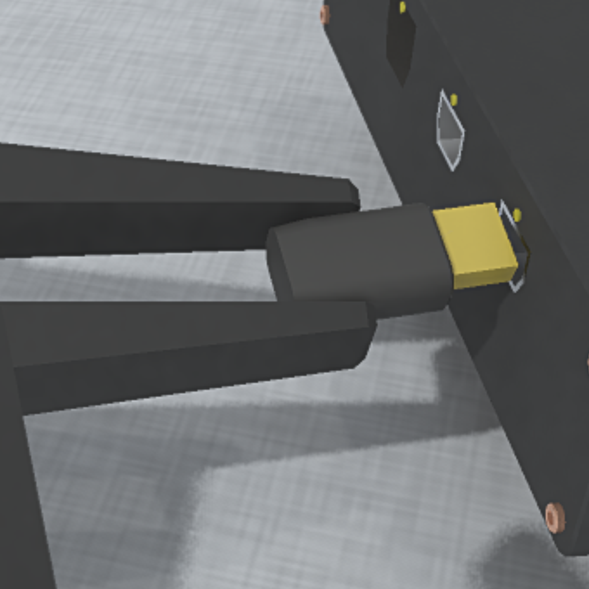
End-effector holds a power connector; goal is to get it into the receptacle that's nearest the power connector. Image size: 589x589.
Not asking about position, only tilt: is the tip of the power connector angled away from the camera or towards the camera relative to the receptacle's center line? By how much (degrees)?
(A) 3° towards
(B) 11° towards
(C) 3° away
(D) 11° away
C
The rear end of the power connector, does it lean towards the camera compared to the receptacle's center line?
yes
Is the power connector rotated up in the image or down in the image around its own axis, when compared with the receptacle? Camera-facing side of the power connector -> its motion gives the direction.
down
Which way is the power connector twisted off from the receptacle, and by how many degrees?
Clockwise, 20°
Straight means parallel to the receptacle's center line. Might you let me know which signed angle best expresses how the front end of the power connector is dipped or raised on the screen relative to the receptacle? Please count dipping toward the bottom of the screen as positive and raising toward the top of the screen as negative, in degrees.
-4°
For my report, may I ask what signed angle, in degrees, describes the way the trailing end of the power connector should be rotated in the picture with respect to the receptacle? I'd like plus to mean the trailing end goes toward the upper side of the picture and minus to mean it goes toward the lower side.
+4°
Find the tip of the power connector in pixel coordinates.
(500, 246)
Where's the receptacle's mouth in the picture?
(510, 250)
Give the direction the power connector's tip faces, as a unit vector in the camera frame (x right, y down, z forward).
[0.98, -0.14, 0.10]
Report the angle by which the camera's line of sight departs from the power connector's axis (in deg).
67°
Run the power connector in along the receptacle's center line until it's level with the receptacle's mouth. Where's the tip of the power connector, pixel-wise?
(511, 246)
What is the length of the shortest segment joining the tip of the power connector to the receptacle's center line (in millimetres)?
0.9 mm
